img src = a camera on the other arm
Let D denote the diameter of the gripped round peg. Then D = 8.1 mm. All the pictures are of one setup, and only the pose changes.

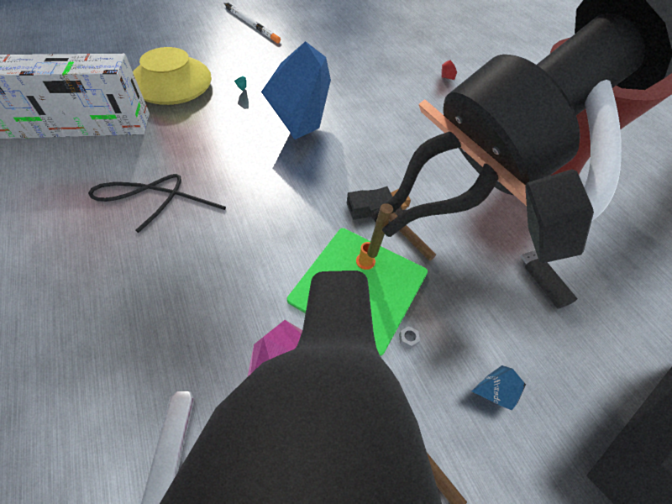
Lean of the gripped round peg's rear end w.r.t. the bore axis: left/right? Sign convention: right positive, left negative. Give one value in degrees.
3
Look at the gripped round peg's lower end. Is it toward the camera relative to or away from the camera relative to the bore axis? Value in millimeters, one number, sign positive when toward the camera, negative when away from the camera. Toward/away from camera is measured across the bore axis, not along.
5
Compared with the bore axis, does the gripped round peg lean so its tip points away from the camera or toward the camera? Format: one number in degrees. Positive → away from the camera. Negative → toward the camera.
3
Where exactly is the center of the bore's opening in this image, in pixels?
[368, 247]
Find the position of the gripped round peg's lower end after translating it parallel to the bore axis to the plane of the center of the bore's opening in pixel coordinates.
[372, 254]

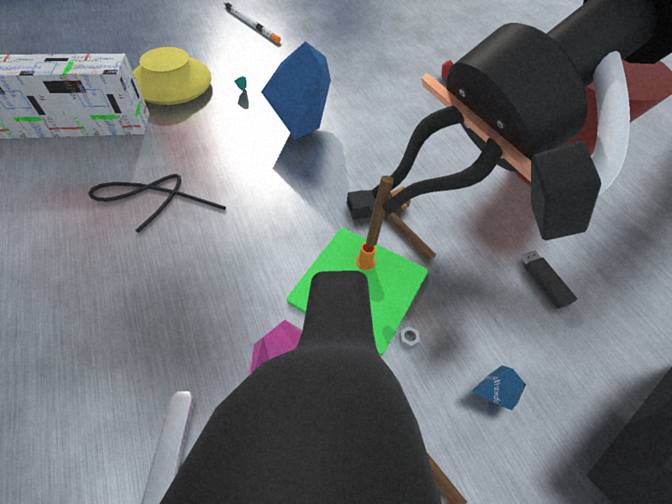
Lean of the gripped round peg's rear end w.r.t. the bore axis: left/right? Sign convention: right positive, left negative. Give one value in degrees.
2
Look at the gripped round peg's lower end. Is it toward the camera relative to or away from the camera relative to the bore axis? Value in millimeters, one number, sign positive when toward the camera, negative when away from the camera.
5
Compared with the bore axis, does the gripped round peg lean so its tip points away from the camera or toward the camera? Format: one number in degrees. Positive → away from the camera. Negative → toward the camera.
-11
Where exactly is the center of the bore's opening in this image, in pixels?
[368, 247]
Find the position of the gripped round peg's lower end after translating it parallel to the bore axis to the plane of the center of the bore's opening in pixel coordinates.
[368, 253]

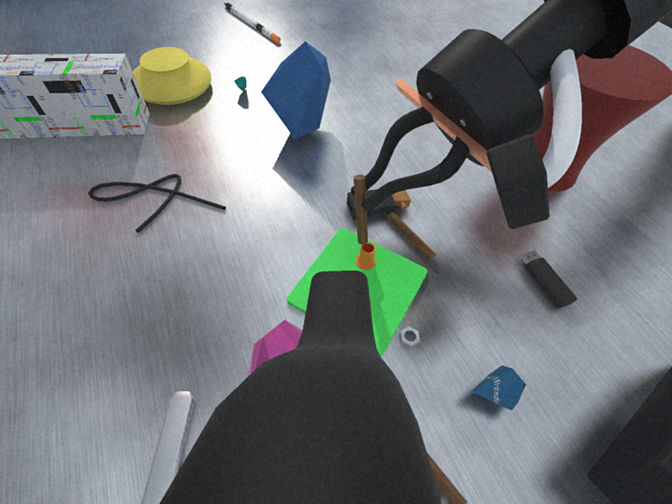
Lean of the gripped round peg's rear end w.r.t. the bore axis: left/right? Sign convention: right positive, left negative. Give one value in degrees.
-11
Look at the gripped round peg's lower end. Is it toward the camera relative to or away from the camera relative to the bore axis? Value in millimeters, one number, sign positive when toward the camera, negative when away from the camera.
-3
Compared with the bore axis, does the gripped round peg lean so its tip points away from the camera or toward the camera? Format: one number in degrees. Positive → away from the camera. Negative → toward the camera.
-15
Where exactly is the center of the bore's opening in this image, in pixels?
[368, 247]
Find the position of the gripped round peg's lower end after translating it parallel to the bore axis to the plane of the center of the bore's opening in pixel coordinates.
[362, 243]

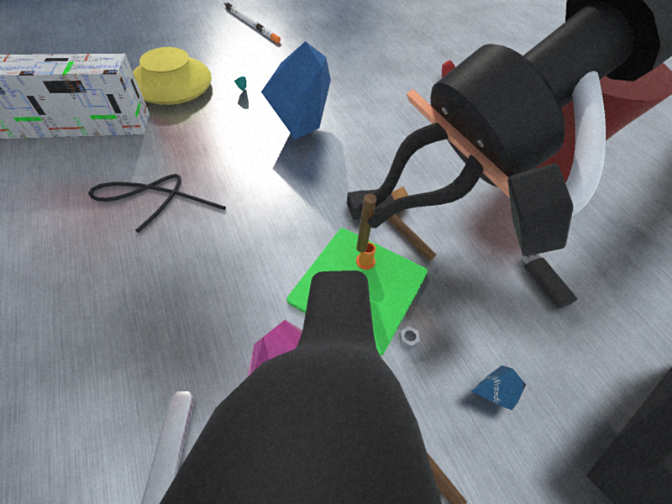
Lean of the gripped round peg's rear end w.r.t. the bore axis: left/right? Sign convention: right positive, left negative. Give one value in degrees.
0
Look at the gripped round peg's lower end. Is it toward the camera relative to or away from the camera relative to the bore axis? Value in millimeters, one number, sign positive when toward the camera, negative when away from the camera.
4
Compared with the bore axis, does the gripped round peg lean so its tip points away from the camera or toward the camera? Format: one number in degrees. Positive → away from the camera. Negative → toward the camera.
1
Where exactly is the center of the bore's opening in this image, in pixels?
[368, 247]
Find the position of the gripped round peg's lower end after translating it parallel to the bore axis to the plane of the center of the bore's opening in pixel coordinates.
[361, 251]

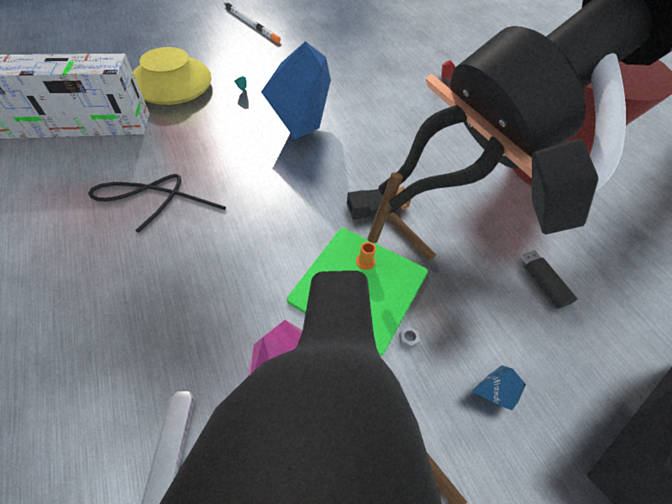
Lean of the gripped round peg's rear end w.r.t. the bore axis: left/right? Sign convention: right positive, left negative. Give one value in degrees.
7
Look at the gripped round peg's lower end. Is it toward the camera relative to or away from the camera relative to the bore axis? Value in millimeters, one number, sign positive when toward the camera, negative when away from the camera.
0
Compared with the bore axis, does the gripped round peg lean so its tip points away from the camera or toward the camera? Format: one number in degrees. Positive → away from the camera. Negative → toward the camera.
-18
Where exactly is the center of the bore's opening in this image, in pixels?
[368, 247]
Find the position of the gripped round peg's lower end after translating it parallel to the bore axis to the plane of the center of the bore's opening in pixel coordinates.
[370, 247]

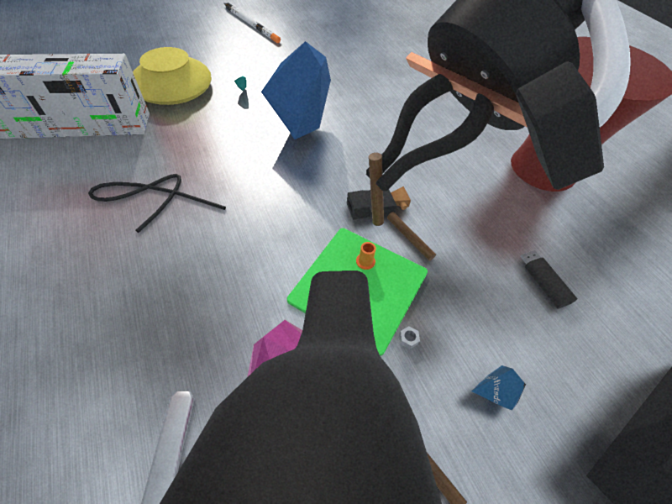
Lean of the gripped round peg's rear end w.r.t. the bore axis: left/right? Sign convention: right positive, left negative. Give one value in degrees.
-11
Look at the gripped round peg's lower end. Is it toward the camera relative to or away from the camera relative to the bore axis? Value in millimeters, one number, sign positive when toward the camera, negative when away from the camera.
-3
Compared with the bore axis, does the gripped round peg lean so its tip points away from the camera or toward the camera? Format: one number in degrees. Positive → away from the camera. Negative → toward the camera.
-4
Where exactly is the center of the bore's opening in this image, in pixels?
[368, 247]
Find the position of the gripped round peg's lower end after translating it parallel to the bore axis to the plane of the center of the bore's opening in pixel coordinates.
[372, 246]

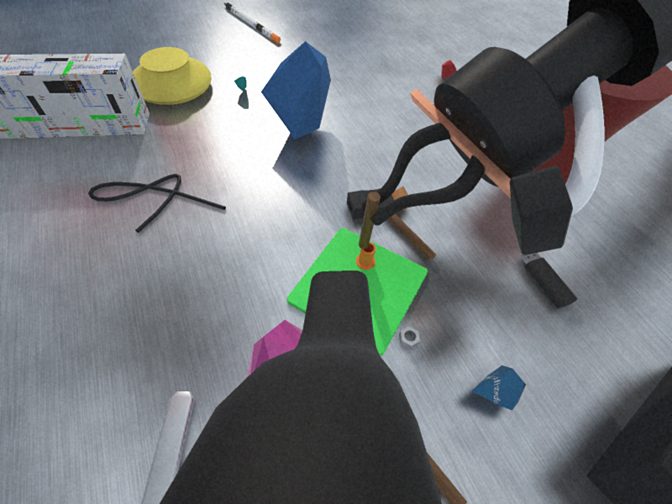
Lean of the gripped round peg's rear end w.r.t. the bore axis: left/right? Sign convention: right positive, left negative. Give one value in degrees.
1
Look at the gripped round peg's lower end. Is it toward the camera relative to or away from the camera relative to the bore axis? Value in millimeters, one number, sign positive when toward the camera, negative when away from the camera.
-1
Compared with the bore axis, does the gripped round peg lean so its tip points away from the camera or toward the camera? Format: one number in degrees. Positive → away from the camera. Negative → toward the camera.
1
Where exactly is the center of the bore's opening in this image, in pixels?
[368, 247]
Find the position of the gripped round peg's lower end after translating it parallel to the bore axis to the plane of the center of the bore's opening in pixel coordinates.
[363, 245]

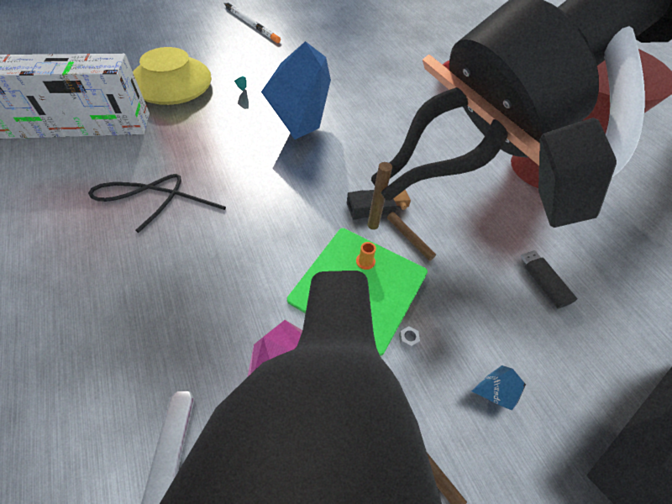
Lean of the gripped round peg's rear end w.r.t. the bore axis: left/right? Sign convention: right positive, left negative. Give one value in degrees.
0
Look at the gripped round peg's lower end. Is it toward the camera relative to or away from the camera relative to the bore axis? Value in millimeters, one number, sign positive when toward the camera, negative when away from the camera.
0
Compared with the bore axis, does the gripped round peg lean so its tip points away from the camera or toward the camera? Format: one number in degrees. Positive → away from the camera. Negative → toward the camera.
0
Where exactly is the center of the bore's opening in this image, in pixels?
[368, 247]
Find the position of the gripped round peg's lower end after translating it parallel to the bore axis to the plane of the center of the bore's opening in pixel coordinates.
[368, 247]
